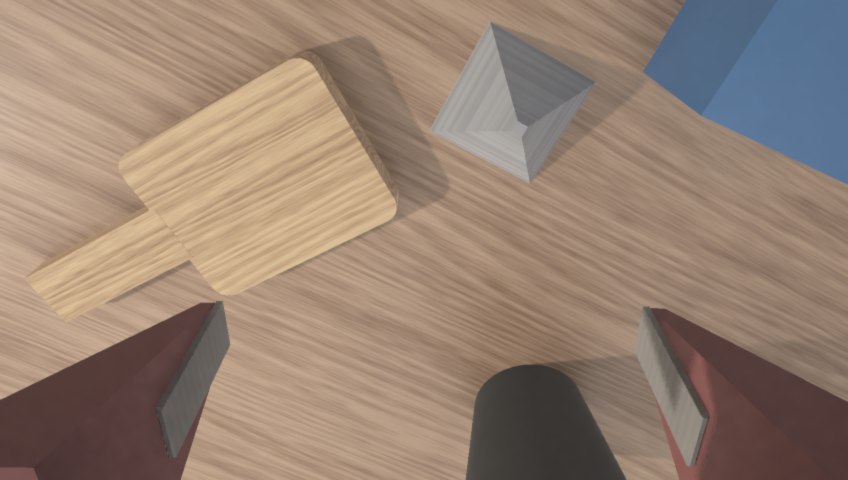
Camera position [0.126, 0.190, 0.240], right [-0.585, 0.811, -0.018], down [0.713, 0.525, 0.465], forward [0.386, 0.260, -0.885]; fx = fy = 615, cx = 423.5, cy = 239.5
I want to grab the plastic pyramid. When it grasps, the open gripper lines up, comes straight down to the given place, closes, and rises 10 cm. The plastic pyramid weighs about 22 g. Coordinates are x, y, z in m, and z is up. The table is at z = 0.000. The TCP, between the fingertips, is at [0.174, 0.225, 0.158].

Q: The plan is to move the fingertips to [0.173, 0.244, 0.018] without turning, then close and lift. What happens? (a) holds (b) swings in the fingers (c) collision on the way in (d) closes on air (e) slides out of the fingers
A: e
